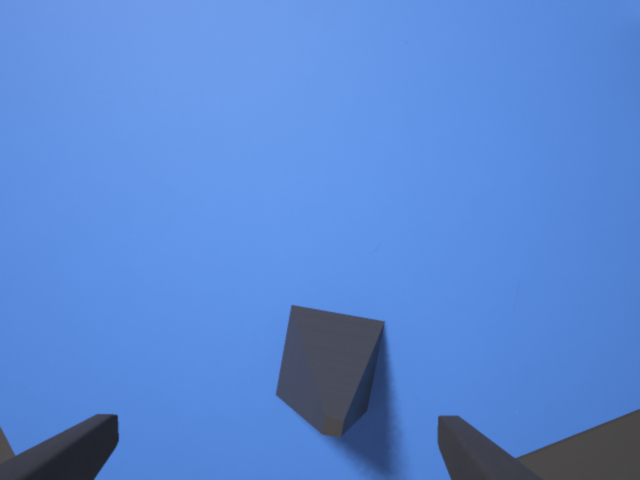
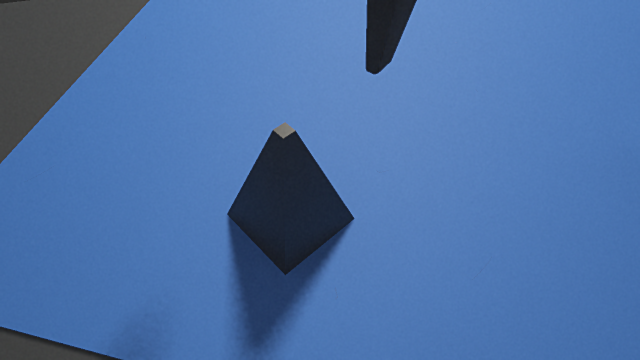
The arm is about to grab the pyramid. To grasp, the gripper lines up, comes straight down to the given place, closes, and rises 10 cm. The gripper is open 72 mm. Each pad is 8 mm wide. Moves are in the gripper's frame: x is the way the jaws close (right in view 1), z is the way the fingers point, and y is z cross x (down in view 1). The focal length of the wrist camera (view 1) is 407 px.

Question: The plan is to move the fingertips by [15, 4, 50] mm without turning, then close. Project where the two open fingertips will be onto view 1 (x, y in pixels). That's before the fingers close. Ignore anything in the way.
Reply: [234, 359] and [440, 359]

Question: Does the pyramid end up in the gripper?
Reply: No.

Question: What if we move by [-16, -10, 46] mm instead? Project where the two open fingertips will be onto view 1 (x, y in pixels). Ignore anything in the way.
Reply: [137, 326] and [351, 326]

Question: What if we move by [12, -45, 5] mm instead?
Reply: [173, 227] and [488, 227]

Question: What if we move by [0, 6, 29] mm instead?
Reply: [168, 394] and [409, 395]

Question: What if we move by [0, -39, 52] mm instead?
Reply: [188, 238] and [397, 238]

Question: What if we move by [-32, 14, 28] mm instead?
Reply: [61, 422] and [303, 423]
